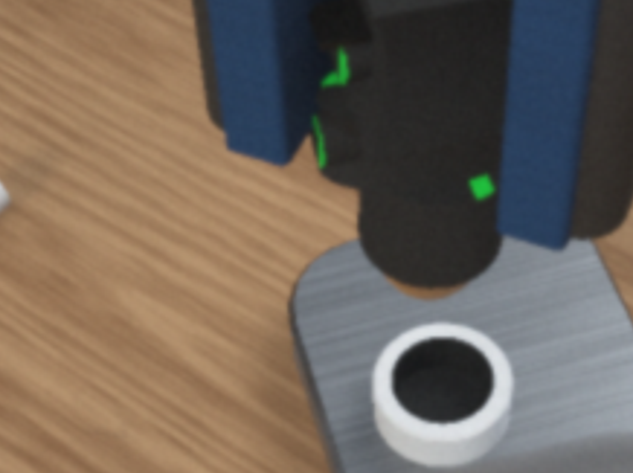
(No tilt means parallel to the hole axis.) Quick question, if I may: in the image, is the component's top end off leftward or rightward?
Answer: It is off 3° rightward.

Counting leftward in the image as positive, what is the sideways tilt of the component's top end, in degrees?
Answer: -3°

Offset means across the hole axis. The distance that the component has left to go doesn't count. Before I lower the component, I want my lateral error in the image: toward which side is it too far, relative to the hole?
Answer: The left.
